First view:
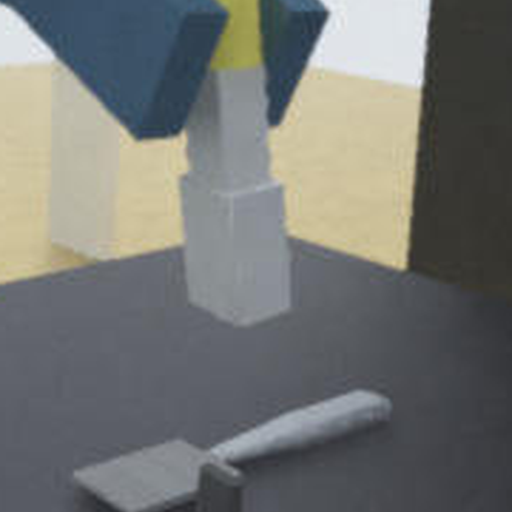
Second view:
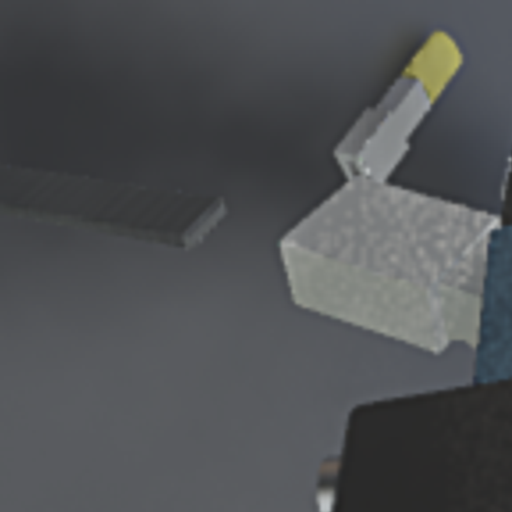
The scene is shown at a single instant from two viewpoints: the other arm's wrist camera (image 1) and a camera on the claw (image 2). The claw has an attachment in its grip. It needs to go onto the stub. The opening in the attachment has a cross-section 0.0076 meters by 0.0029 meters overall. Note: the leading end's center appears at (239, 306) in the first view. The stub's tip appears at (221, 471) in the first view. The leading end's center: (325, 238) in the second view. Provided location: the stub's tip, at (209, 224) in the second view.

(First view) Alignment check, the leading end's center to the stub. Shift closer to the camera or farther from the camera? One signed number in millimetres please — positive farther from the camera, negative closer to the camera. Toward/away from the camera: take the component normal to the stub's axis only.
-4.8
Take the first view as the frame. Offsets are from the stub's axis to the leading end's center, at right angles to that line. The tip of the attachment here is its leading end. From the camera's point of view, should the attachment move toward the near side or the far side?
Toward the near side.
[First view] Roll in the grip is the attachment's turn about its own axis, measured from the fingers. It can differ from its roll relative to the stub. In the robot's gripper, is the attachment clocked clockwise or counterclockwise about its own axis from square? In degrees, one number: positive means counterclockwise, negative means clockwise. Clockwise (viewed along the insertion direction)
-8
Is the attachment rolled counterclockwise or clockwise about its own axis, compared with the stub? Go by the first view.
Clockwise
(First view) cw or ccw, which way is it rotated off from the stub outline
cw
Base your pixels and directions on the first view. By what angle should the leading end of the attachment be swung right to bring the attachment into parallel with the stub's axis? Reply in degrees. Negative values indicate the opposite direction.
-7
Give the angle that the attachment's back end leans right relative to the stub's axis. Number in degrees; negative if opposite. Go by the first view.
-7
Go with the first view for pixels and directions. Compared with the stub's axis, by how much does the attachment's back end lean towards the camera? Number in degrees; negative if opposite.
4
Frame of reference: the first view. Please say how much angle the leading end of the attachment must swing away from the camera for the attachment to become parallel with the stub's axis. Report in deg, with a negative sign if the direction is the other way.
-4
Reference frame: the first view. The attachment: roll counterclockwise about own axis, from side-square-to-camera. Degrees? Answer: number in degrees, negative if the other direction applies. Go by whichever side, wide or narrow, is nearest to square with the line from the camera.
31
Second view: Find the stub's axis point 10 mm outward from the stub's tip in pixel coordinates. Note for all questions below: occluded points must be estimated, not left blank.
(277, 235)
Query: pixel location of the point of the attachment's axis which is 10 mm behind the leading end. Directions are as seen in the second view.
(407, 264)
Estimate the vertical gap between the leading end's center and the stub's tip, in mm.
20.6
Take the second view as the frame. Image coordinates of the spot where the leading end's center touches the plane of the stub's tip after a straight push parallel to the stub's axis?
(176, 213)
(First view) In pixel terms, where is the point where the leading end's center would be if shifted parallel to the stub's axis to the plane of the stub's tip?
(230, 455)
